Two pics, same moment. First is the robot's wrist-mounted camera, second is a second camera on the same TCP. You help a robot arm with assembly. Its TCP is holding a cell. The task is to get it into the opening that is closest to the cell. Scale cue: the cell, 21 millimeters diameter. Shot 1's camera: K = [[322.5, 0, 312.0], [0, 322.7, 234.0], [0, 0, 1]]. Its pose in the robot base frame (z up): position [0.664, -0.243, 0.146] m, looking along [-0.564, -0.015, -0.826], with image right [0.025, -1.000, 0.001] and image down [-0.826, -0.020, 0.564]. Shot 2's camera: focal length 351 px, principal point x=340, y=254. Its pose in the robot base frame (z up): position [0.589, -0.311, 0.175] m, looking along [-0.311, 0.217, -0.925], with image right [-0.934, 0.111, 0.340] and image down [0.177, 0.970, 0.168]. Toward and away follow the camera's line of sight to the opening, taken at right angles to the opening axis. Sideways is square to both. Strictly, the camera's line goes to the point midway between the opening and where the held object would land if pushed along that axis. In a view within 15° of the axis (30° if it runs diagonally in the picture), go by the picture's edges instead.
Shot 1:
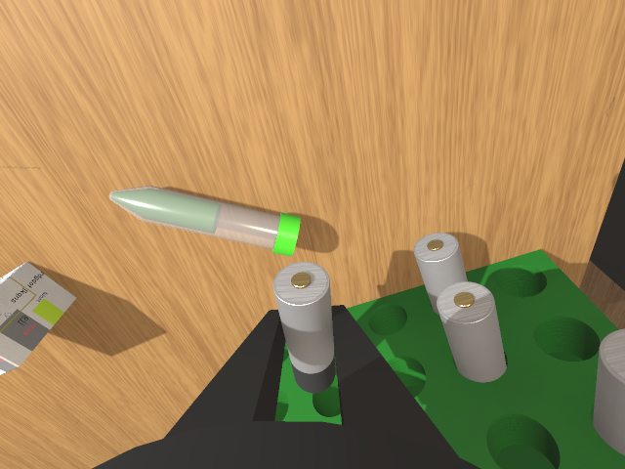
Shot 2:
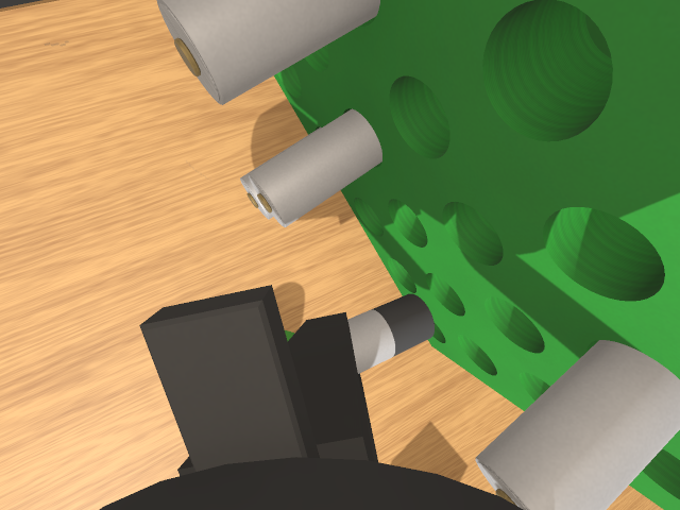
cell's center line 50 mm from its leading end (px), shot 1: x=306, y=313
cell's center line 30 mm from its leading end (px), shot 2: x=360, y=342
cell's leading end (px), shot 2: x=418, y=316
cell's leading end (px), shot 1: x=314, y=372
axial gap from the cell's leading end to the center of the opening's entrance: 12.9 mm
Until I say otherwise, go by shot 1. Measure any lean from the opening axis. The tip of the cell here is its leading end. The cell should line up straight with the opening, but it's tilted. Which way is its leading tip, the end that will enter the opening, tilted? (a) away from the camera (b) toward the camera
a
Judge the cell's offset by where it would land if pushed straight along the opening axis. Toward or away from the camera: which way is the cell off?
Away from the camera
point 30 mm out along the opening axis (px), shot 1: x=308, y=361
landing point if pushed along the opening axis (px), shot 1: x=324, y=385
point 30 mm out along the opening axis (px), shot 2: x=390, y=338
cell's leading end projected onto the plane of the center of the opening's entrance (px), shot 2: x=440, y=298
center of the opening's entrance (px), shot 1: x=332, y=393
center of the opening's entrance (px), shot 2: x=444, y=294
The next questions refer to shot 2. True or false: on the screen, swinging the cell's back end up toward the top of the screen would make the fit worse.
True
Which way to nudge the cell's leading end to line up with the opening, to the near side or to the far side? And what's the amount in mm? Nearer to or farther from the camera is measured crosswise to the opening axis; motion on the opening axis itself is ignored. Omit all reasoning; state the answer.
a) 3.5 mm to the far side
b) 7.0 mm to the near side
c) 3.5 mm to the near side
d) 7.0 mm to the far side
b
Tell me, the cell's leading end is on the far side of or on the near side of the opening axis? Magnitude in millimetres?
far side, 7.0 mm
